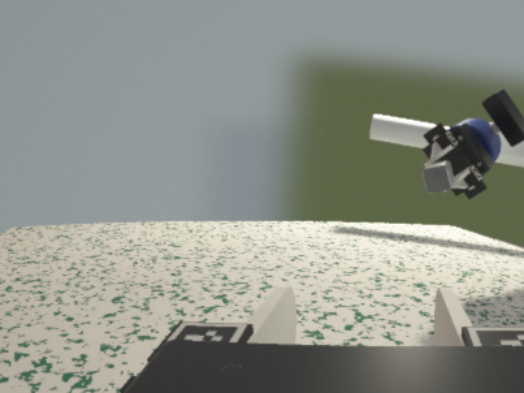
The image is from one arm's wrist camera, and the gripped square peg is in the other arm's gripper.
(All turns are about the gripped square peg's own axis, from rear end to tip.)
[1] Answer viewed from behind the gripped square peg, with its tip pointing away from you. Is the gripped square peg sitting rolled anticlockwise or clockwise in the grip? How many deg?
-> 23 degrees anticlockwise

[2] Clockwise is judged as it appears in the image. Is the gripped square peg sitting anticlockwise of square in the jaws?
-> no

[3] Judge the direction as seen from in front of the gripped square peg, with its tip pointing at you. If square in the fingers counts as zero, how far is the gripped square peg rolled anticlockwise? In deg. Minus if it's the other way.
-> -23
